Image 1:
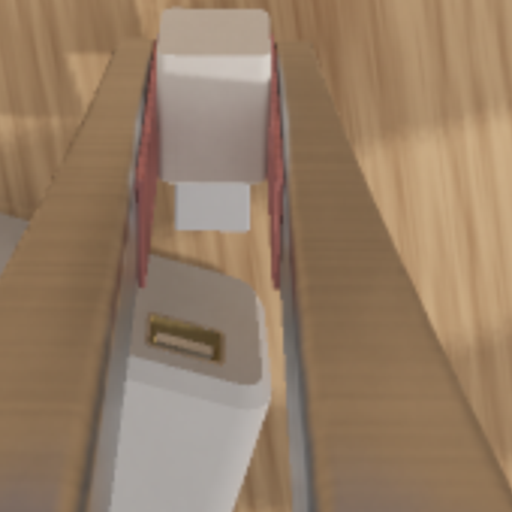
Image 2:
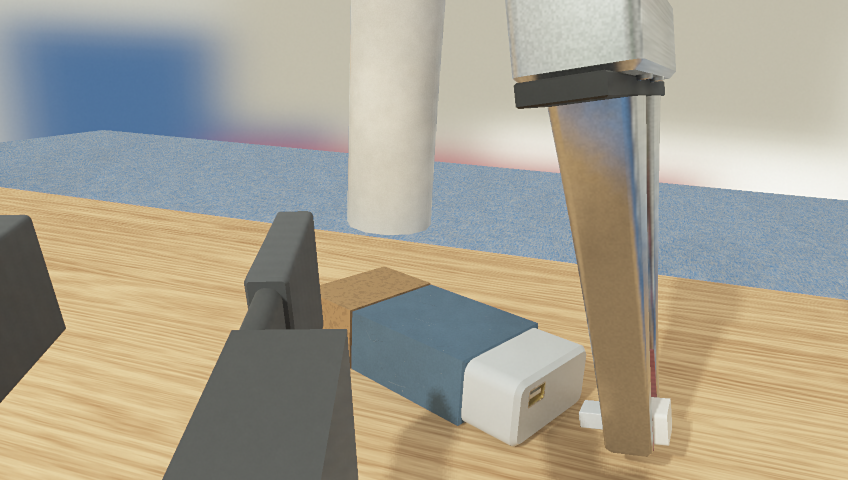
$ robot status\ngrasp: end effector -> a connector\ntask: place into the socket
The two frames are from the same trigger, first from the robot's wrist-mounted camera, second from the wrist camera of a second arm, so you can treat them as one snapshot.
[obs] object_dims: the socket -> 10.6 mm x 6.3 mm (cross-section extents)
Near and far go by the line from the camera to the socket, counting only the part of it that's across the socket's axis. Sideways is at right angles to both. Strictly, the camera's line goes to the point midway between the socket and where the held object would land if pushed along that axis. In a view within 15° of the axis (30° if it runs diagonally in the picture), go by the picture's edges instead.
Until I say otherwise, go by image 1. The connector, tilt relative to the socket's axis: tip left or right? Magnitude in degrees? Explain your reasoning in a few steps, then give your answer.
Tip at [212, 216]
20 mm back along its center line: [213, 94]
If it were straight, that would be at [255, 85]
The difference has a component of 35.6 px left
At about 7.38 px/mm, that's 35.6 / 7.38 = 4.8 mm
Its back end leans asin(4.8 / 20) = 14° that way, so its tip points right
So: right, 14°
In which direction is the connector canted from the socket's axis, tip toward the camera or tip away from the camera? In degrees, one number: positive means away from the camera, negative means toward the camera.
15
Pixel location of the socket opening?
[186, 338]
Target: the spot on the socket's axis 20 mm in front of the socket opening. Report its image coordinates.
[227, 210]
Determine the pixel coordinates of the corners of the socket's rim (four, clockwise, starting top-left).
[151, 314], [221, 333], [222, 363], [149, 344]
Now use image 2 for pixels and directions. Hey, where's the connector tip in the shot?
[582, 413]
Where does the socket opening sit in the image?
[536, 394]
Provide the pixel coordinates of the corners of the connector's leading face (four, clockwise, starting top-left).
[584, 399], [586, 414], [580, 427], [578, 411]
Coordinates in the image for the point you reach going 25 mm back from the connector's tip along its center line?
[655, 420]
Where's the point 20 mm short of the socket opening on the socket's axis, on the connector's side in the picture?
[584, 415]
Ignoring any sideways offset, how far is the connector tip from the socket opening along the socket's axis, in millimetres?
18.4 mm
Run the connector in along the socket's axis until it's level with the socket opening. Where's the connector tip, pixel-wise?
[539, 393]
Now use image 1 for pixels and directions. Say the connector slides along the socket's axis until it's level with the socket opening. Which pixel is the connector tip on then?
[174, 333]
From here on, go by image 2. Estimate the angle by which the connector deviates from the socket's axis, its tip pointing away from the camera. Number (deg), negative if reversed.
-8
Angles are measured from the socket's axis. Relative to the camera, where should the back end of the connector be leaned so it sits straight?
Toward the camera
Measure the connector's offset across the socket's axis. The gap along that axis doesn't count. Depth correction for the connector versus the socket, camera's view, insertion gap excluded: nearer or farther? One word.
nearer
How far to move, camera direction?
1.7 mm toward the camera.
